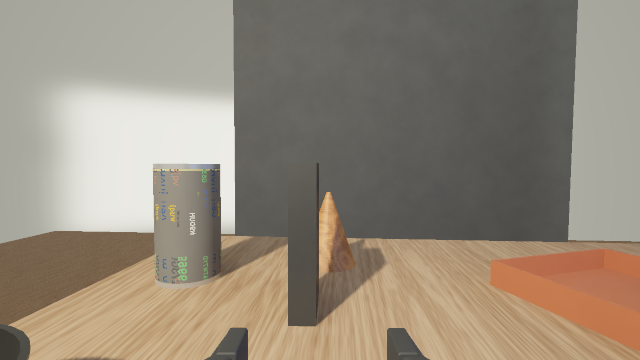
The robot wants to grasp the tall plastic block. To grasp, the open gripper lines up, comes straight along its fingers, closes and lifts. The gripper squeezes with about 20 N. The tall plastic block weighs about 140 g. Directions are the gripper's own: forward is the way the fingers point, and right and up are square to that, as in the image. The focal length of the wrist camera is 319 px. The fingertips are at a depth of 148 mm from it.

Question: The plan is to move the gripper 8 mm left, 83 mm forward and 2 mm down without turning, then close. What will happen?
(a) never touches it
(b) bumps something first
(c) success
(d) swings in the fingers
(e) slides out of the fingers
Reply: a
